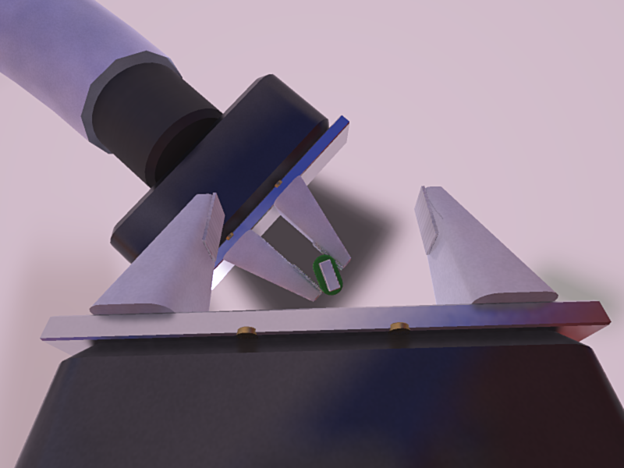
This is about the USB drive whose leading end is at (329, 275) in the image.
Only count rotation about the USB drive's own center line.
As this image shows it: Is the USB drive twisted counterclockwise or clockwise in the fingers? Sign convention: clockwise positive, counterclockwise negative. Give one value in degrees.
28
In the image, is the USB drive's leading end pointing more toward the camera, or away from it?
toward
